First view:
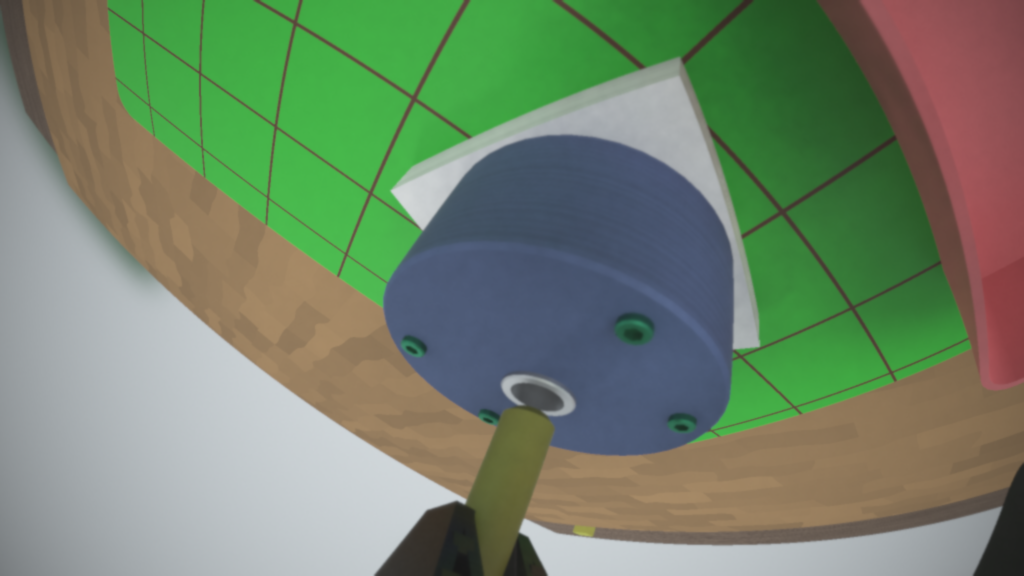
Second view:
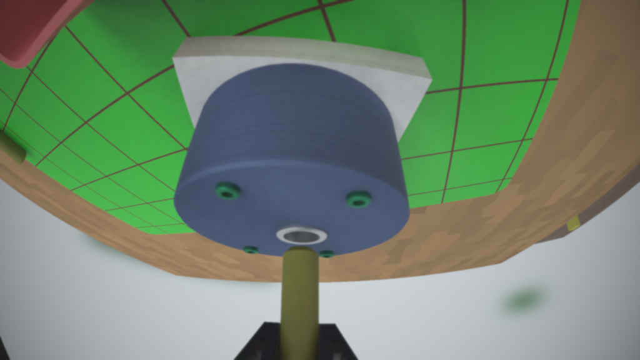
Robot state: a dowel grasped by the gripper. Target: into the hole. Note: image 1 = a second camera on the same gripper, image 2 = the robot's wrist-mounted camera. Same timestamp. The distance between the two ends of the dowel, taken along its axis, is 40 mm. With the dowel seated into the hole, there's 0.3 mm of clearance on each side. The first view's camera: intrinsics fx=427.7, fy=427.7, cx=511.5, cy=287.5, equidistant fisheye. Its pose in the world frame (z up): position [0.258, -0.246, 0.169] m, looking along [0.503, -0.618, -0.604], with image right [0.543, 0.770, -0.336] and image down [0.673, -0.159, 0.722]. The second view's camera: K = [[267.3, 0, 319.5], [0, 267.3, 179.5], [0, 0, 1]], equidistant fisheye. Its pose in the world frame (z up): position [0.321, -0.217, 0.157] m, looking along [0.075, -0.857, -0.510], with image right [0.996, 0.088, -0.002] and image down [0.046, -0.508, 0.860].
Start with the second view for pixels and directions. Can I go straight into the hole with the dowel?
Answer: Yes. It's lined up and straight, so guide it straight in.
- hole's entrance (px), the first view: [537, 397]
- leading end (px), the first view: [531, 414]
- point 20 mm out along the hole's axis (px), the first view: [505, 482]
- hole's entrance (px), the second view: [301, 237]
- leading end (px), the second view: [301, 249]
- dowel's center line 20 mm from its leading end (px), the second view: [299, 310]
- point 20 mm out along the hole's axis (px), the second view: [300, 297]
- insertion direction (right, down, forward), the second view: [0.00, -0.86, 0.51]
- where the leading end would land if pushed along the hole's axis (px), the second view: [301, 237]
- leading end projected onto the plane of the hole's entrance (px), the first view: [537, 397]
